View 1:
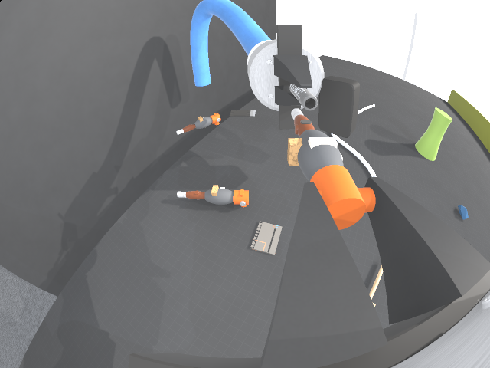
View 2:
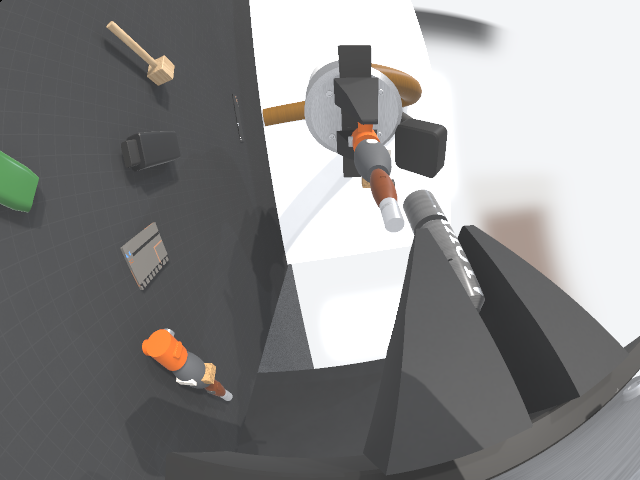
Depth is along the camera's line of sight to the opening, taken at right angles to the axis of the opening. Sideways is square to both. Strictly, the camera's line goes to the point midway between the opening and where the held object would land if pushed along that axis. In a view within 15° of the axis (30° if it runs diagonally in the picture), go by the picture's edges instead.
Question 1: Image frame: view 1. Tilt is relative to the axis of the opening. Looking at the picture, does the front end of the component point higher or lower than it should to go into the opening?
lower
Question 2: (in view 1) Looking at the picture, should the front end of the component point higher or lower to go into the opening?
higher
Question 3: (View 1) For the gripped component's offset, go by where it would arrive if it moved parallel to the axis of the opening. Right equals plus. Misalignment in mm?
-8.7 mm
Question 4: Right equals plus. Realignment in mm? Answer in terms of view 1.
8.7 mm
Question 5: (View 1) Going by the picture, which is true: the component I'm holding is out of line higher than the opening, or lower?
lower
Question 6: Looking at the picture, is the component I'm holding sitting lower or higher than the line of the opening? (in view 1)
lower
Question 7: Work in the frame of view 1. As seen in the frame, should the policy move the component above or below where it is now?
Above
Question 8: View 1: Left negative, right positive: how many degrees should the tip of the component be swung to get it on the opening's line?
-4°
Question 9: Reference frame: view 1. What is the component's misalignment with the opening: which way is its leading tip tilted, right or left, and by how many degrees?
Right, 4 degrees
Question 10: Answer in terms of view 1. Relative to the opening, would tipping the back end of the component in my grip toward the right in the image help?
Yes
